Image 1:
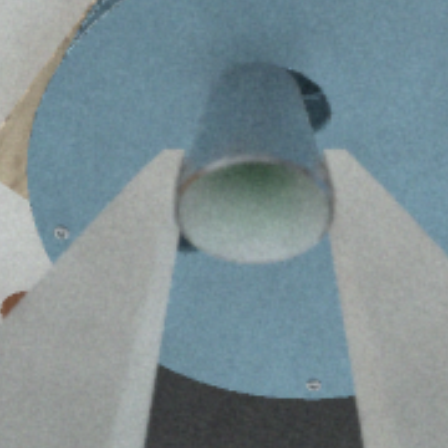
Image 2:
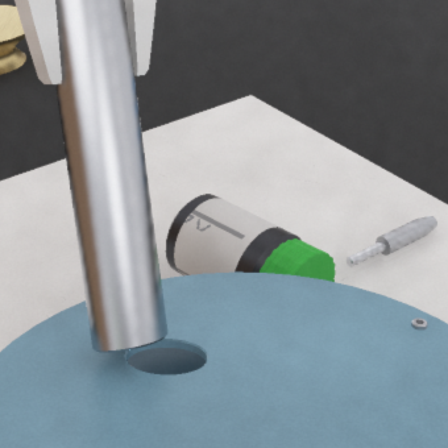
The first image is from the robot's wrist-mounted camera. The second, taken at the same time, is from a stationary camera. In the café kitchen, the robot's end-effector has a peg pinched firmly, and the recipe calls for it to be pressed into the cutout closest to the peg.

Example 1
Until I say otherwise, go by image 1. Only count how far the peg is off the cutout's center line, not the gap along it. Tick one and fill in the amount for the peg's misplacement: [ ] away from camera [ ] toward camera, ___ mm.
Toward camera, 4.0 mm
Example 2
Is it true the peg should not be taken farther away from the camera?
No
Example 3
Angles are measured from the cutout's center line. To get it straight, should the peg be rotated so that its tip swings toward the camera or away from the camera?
Toward the camera
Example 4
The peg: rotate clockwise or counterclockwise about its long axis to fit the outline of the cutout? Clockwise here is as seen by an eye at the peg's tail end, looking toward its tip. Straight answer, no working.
clockwise
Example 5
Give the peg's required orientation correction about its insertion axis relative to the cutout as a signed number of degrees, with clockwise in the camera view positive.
38.6°
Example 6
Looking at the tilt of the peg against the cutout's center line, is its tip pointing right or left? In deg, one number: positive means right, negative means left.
-2.3
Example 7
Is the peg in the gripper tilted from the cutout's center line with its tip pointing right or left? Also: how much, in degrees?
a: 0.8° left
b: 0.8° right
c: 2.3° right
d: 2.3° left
d
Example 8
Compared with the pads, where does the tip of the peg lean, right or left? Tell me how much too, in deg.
0.0°
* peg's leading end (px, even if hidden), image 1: [254, 93]
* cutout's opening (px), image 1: [289, 102]
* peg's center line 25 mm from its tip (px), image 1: [254, 113]
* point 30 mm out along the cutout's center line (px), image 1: [283, 172]
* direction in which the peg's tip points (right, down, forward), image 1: [0.01, -0.18, 0.98]
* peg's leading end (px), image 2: [131, 342]
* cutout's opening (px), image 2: [166, 356]
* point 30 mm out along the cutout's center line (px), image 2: [163, 259]
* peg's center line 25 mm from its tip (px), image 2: [118, 251]
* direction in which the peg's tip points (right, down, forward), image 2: [0.12, 0.99, 0.10]
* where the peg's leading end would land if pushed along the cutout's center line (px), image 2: [131, 356]
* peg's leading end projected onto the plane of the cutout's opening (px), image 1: [255, 83]
